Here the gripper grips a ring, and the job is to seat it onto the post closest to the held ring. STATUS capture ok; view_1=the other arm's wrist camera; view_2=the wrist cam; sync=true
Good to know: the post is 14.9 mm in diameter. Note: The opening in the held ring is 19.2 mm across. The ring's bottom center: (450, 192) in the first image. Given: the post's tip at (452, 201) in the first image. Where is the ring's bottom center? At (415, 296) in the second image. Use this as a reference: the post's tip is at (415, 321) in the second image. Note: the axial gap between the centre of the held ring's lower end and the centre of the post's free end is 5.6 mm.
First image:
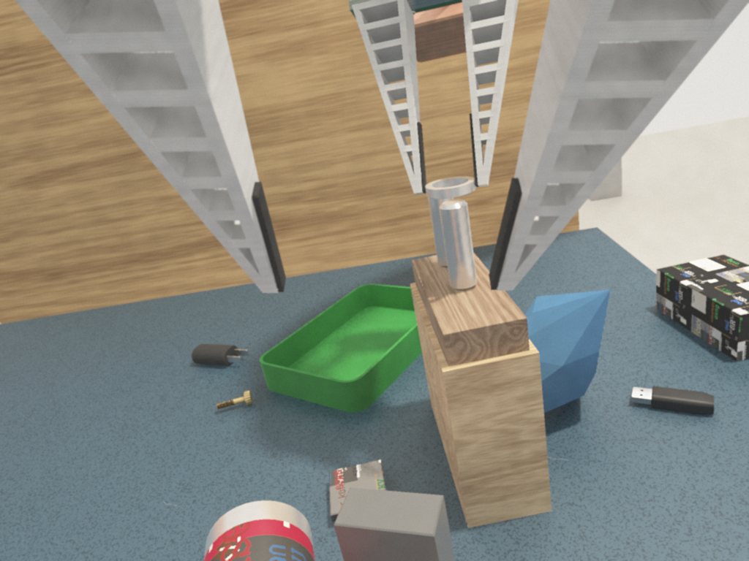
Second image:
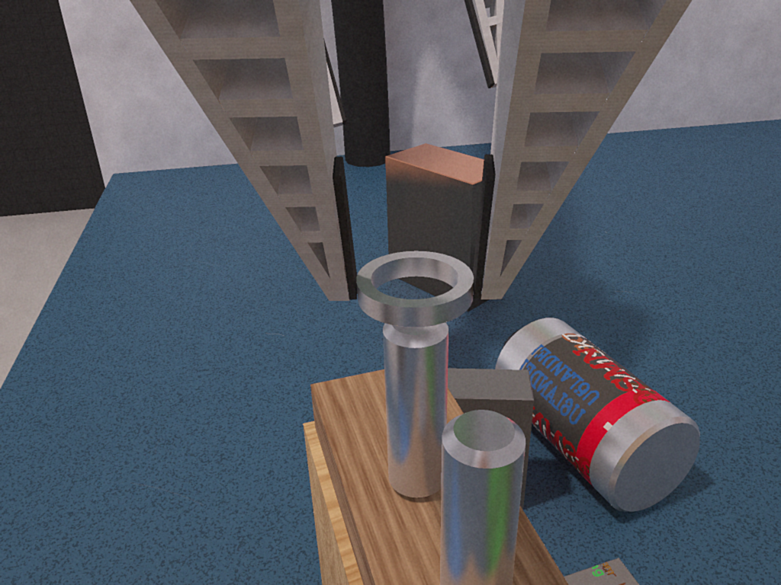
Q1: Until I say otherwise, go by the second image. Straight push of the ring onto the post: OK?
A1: Yes. It's lined up and straight, so slide it straight on.
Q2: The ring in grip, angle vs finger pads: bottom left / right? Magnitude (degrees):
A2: 0.3 deg right
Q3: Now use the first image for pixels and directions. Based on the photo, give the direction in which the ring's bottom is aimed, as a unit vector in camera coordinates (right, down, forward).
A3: [0.18, 0.91, 0.37]
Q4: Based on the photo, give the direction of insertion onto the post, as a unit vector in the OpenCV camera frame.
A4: [0.18, 0.91, 0.37]
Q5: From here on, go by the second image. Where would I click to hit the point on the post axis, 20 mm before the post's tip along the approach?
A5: (414, 241)
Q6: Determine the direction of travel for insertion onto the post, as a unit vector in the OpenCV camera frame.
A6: [0.02, 0.87, 0.49]
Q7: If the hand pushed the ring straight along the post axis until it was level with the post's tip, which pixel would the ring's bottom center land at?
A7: (415, 318)
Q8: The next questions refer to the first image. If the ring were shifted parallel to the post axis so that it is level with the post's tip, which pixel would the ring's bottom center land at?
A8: (452, 202)
